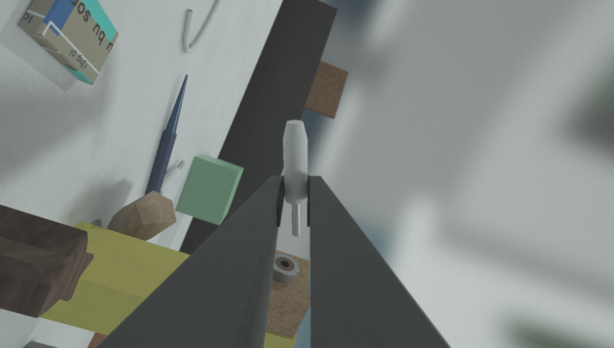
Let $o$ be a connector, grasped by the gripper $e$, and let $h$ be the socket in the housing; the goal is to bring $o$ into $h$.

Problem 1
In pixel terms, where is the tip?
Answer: (296, 234)

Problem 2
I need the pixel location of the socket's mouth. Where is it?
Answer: (284, 263)

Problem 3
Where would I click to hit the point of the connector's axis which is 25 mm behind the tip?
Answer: (295, 184)

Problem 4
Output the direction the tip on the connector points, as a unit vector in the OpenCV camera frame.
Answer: [0.00, 0.93, 0.38]

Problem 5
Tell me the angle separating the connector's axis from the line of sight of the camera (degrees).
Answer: 57

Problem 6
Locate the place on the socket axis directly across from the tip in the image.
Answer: (297, 234)

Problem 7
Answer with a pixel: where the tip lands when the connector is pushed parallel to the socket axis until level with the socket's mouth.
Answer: (283, 263)

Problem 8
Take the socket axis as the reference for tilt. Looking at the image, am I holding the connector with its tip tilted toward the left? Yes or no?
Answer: No

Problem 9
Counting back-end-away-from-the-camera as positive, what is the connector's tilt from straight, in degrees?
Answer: -5 degrees
